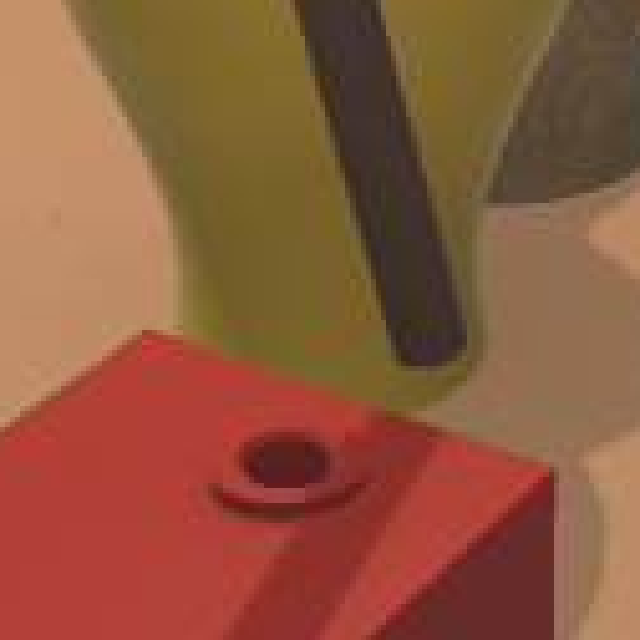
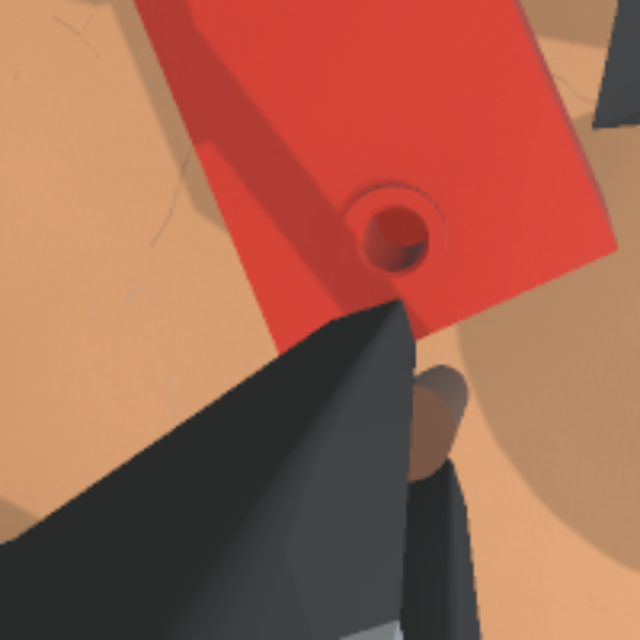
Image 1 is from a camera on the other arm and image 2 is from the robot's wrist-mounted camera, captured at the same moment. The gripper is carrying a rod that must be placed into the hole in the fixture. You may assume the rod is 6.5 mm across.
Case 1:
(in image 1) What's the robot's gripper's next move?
Tilt the rod's tail end 12 degrees right and 6 degrees away from the camera, pivoting on its tip. Move the rod 11.8 mm left and 14.0 mm towards the camera. Then guide it straight in.
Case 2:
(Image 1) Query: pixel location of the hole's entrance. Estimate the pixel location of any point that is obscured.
(288, 458)
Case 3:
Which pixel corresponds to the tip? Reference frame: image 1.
(430, 344)
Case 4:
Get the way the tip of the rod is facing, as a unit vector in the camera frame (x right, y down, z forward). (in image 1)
[0.17, 0.84, 0.51]
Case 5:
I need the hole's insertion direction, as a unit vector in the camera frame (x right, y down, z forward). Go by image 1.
[-0.03, 0.91, 0.41]
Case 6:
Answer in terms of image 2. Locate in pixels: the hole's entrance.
(393, 241)
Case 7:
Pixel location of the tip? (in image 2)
(440, 394)
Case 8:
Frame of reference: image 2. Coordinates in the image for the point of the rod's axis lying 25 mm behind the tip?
(432, 404)
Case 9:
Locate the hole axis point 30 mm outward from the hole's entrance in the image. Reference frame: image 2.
(364, 296)
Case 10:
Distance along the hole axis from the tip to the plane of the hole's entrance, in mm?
1.7 mm
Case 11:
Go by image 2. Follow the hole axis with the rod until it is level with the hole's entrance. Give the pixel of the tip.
(441, 390)
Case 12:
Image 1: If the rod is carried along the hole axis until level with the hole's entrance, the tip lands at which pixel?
(430, 361)
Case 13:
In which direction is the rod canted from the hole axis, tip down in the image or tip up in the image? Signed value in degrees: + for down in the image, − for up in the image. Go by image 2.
13
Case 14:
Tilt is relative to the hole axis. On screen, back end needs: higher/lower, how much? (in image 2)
Lower, 13°
